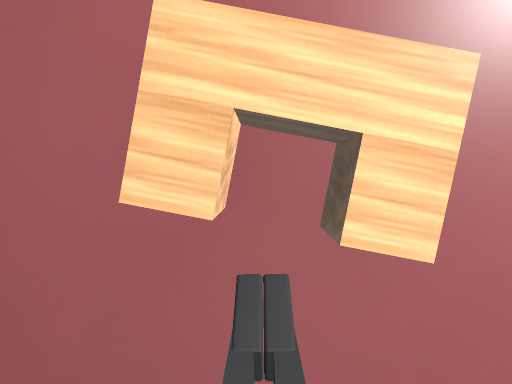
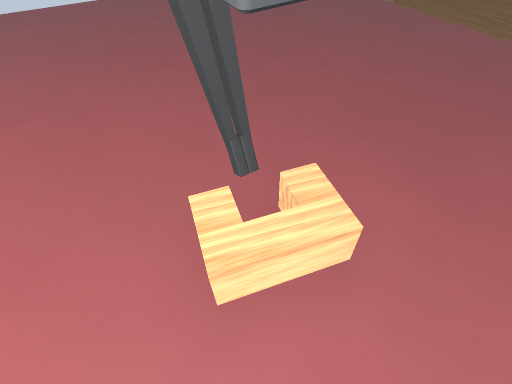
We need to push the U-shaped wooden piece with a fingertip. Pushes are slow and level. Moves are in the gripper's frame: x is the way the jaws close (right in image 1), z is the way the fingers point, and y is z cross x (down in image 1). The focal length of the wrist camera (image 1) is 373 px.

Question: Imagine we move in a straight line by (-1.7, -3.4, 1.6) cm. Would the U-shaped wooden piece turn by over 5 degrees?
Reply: Yes.

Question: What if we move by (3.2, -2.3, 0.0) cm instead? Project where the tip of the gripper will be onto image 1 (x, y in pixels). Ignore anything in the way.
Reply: (384, 221)

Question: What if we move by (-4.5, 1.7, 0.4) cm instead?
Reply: (125, 321)

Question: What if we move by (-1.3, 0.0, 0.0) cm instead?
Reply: (220, 288)
